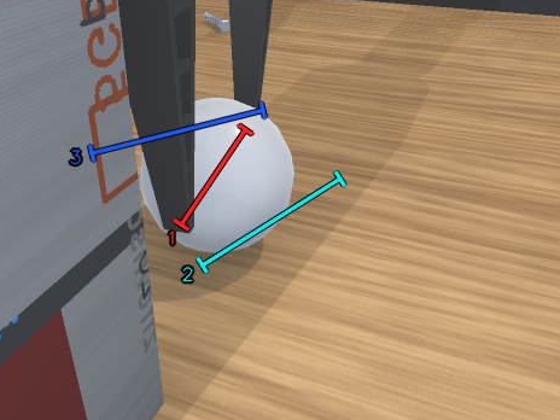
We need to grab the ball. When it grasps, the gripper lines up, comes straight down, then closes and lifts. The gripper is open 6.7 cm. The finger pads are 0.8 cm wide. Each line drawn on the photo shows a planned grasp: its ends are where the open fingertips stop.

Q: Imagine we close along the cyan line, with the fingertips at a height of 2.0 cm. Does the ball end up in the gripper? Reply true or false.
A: false
